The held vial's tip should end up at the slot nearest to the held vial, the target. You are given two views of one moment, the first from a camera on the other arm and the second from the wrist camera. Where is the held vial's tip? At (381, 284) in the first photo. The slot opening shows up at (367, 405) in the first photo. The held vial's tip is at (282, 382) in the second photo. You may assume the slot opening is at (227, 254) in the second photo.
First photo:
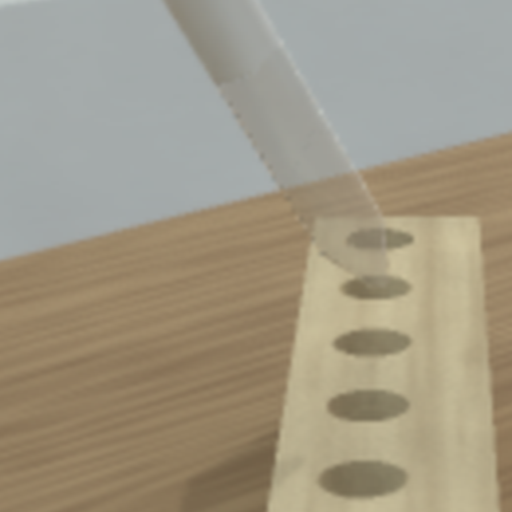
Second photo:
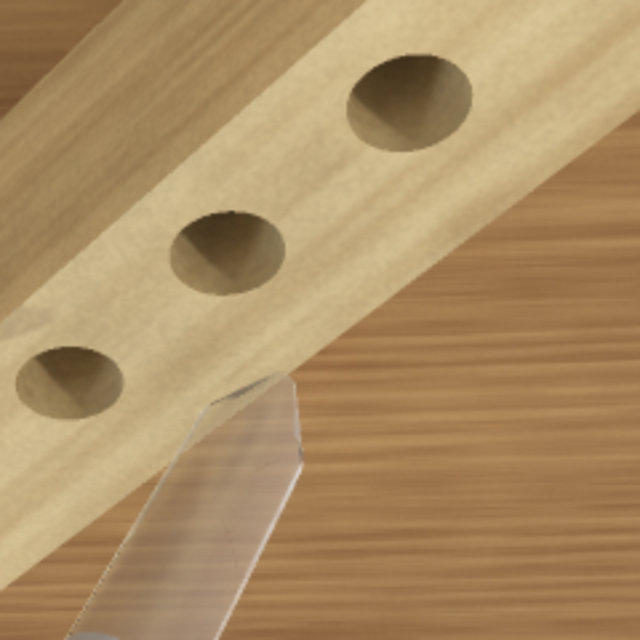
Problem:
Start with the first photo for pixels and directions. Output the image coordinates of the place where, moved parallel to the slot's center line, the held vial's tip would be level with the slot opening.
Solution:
(385, 399)
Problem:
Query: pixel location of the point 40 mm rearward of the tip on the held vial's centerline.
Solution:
(224, 22)
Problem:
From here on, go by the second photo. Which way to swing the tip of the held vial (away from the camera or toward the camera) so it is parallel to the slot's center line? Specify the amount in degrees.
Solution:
toward, 13°
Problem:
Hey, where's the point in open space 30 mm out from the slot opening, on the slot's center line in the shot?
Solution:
(267, 515)
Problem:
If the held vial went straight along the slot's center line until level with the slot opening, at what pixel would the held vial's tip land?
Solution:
(259, 253)
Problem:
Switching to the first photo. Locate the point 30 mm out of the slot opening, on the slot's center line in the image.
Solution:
(358, 185)
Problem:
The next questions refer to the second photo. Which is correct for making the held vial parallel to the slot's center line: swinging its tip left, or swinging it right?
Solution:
left
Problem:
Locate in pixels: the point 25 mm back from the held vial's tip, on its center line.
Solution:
(172, 584)
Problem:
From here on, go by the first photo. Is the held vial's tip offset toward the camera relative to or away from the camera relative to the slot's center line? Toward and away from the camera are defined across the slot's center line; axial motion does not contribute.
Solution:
away
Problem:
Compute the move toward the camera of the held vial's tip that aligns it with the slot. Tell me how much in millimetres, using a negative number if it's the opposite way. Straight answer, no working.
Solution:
2.0
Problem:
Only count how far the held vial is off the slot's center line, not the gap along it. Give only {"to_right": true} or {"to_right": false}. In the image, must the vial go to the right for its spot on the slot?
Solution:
{"to_right": false}
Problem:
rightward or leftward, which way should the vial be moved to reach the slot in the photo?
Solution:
leftward
